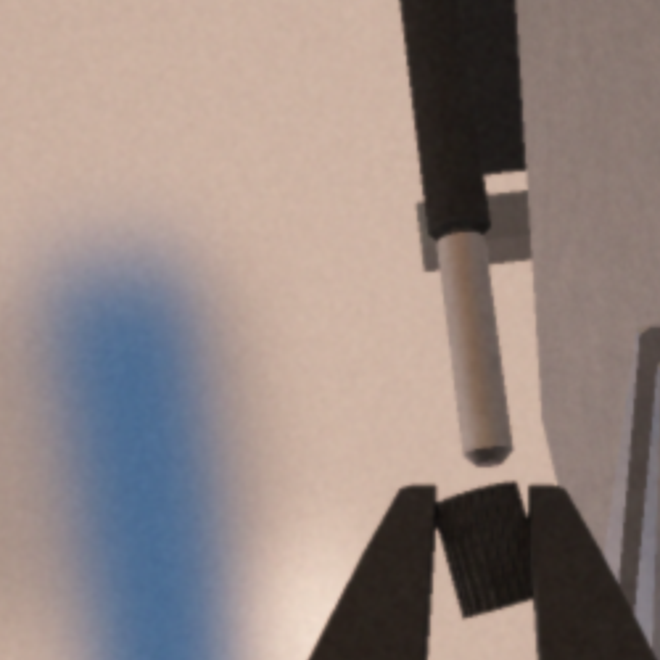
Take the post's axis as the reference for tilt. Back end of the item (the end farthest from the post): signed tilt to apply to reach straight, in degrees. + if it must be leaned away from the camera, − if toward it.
-4°
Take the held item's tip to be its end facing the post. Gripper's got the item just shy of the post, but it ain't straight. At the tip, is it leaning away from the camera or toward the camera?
Toward
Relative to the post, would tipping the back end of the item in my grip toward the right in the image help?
No
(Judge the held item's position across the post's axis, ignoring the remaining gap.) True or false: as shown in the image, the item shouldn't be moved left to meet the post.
True
